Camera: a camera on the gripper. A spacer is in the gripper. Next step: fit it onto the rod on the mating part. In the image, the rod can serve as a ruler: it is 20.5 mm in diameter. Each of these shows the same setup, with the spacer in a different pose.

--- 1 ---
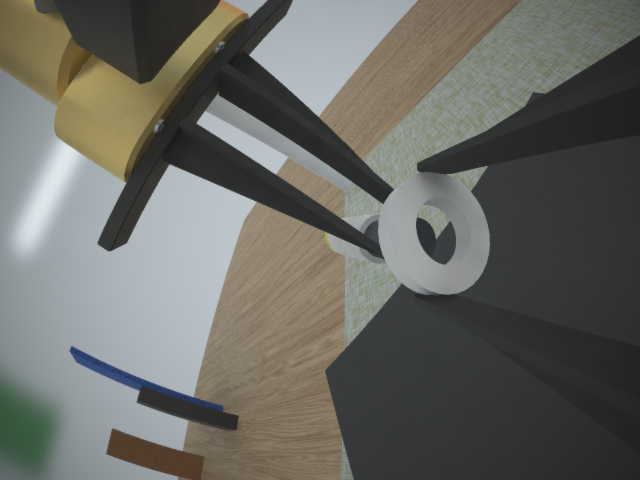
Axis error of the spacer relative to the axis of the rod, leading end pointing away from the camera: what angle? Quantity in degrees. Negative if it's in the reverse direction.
-0.1

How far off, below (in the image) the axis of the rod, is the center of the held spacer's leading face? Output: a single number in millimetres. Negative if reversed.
-2.6

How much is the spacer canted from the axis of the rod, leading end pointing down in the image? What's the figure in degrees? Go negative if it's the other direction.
13.7
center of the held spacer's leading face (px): [431, 236]
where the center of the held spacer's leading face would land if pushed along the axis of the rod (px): [415, 235]
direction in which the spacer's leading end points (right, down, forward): [-0.22, 0.20, 0.95]

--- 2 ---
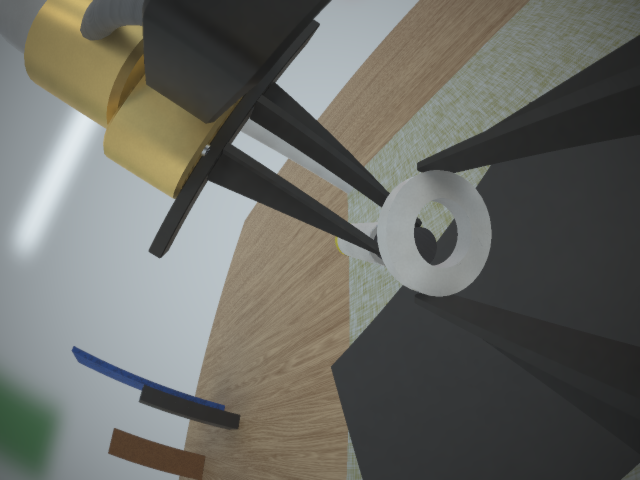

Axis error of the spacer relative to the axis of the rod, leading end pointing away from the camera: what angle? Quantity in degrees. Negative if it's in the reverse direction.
3.8

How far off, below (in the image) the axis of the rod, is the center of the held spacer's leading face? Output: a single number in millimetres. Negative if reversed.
-6.5

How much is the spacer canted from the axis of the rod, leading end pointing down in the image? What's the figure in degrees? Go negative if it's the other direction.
1.4
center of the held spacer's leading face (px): [431, 233]
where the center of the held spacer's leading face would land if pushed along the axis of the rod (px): [396, 232]
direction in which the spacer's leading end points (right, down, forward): [-0.14, -0.01, 0.99]

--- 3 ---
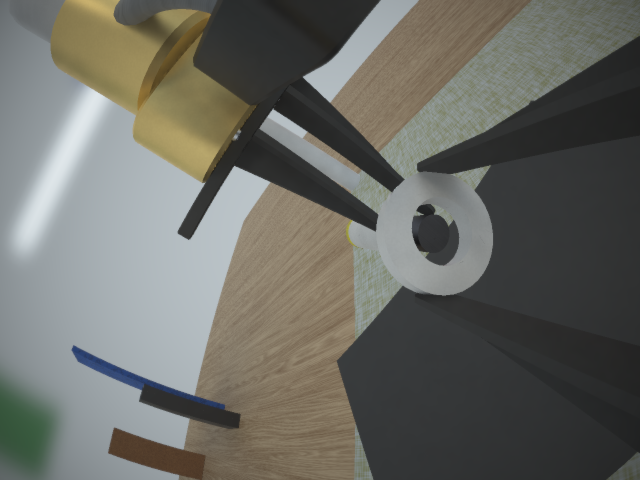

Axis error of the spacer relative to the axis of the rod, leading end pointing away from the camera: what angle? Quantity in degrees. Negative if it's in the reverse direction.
7.5

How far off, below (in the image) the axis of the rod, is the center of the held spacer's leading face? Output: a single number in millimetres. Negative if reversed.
0.8

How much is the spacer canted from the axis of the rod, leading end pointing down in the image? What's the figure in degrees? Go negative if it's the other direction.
11.3
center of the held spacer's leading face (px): [432, 235]
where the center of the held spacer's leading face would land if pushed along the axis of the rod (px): [393, 234]
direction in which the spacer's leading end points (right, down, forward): [-0.09, 0.16, 0.98]

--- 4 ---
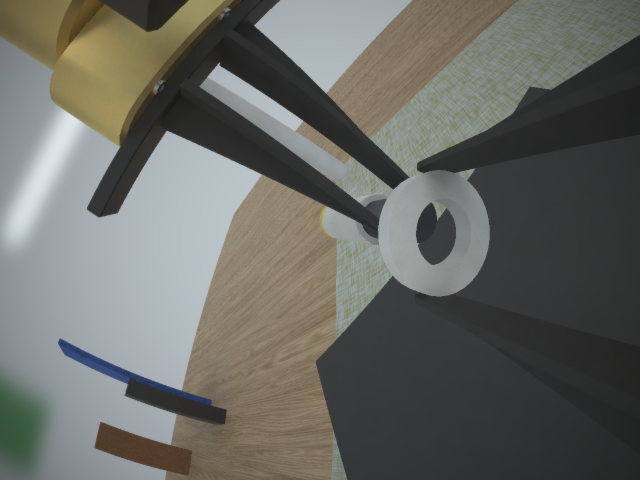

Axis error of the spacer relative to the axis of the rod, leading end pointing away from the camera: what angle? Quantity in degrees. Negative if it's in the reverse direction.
2.0

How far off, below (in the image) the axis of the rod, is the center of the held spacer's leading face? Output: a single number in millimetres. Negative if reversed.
5.8

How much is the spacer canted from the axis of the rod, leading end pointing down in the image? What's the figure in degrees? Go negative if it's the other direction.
1.1
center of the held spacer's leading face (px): [431, 233]
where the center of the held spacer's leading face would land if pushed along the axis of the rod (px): [417, 232]
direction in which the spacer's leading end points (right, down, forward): [-0.21, -0.03, 0.98]

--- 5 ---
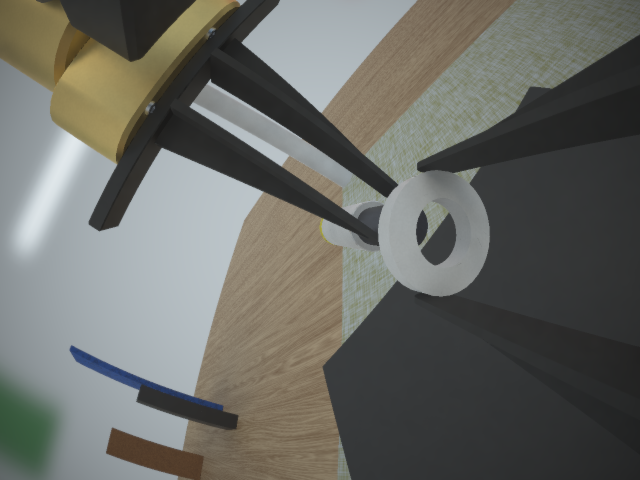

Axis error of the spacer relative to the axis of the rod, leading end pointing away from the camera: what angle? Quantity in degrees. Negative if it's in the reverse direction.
0.0

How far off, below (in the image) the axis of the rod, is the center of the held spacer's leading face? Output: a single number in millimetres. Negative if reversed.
3.3

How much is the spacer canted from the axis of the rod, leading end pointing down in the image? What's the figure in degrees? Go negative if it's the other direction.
2.8
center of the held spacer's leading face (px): [431, 233]
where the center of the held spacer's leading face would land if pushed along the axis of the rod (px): [415, 233]
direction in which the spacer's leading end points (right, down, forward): [-0.21, 0.01, 0.98]

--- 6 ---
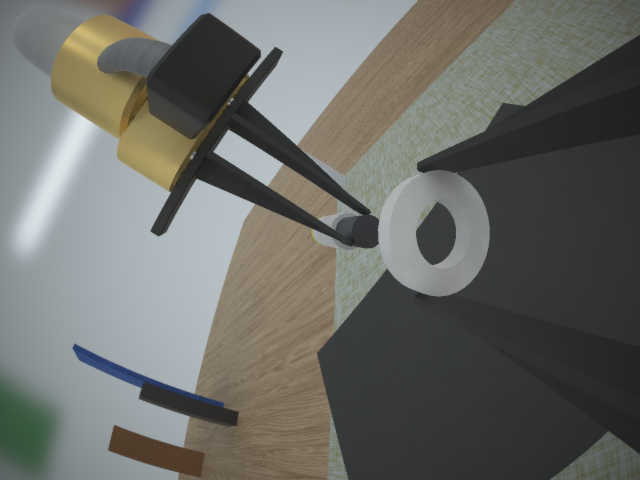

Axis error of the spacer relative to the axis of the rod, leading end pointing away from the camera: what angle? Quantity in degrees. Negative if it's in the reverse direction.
0.0

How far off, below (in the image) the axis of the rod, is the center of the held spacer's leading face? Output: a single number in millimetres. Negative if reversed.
0.0

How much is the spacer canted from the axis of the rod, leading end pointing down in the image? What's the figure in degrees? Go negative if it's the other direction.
0.0
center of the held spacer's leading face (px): [431, 233]
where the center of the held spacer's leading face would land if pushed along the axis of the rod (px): [368, 231]
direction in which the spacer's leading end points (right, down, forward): [-0.21, -0.03, 0.98]

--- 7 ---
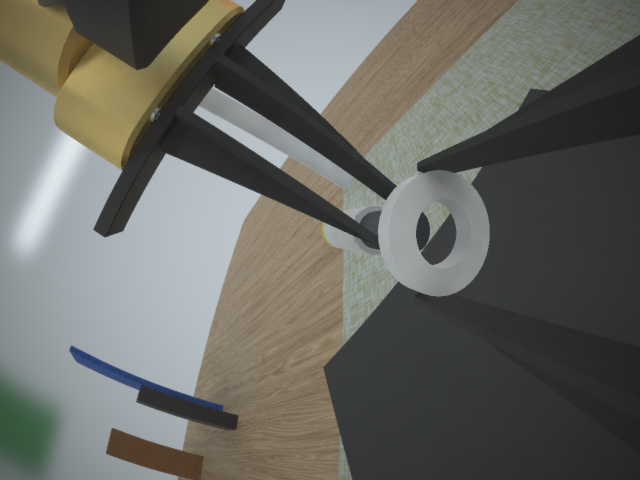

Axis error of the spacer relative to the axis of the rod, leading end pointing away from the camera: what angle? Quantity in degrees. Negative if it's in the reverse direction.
0.1

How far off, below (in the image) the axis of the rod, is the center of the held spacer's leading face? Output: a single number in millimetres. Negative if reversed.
0.9

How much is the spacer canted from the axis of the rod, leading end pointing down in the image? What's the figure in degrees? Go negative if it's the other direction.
-0.1
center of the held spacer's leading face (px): [431, 233]
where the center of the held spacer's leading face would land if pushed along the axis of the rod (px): [414, 232]
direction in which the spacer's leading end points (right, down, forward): [-0.21, -0.04, 0.98]

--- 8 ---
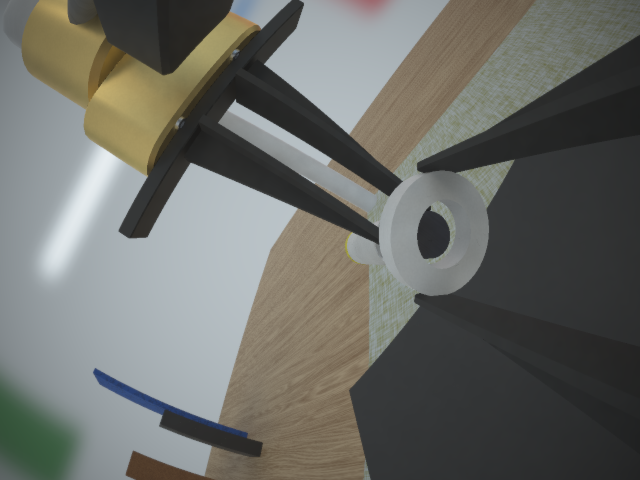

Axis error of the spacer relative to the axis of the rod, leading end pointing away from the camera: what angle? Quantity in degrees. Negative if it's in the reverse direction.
-5.2

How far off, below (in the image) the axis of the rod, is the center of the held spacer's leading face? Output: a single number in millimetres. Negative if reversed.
-0.9

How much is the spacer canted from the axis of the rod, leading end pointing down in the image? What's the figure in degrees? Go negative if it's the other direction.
-11.1
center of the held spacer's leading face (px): [431, 232]
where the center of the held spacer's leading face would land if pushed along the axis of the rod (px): [419, 234]
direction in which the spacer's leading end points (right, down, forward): [-0.24, -0.11, 0.97]
